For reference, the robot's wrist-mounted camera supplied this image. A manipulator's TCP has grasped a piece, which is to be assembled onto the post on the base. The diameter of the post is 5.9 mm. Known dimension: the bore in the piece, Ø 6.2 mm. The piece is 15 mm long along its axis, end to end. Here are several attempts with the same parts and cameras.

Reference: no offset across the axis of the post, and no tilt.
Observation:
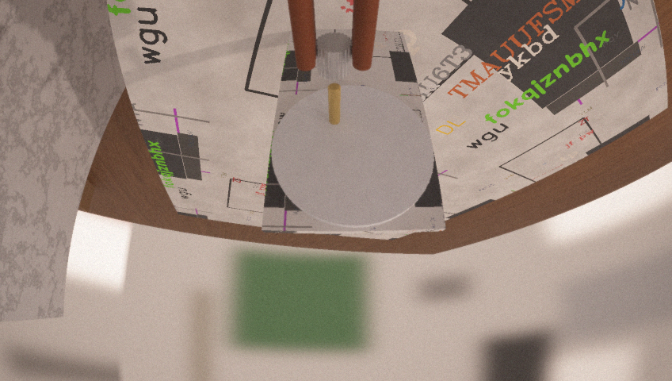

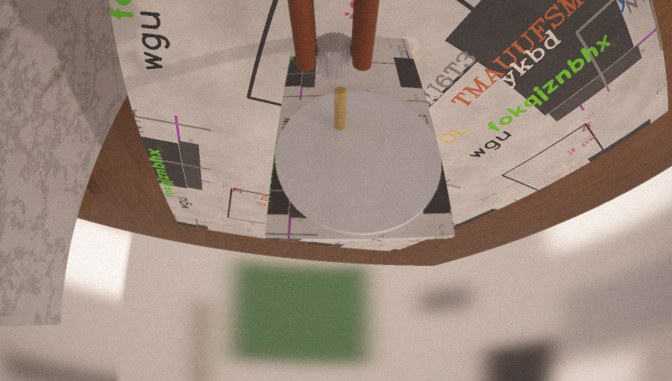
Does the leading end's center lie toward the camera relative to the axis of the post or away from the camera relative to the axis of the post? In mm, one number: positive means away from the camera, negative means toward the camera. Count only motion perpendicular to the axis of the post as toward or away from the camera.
2.6
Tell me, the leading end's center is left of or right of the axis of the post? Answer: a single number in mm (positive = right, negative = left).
-2.8
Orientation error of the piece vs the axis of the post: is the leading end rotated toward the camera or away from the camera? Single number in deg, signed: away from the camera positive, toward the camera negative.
3
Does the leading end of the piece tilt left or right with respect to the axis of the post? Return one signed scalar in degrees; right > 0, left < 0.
0
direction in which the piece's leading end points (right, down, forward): [0.01, 0.40, 0.92]
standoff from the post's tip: 10.0 mm

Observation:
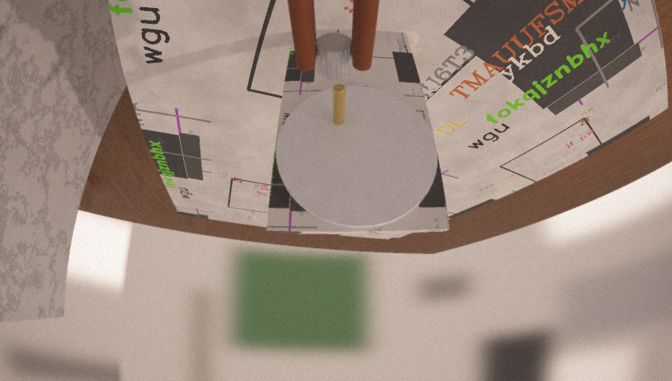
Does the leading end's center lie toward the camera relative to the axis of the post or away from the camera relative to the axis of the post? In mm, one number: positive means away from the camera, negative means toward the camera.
0.1
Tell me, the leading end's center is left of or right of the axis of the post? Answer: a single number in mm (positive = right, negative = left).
-2.3
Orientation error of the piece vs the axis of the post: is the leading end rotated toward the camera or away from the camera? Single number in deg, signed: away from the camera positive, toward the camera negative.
0
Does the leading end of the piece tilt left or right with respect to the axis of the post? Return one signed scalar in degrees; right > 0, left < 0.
0
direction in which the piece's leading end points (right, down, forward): [0.01, 0.40, 0.92]
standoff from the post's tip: 11.3 mm

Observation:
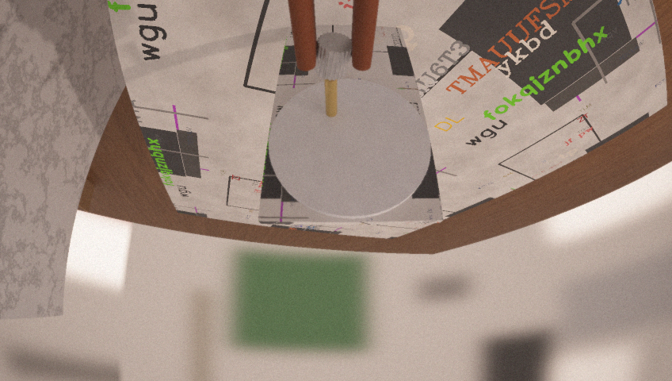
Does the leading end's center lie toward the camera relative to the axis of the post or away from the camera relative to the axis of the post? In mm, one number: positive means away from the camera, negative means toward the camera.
-3.8
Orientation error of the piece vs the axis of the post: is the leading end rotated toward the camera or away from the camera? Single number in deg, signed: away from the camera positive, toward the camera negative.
0
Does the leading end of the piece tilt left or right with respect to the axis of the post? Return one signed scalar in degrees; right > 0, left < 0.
-9
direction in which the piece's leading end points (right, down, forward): [-0.15, 0.40, 0.91]
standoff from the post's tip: 9.1 mm
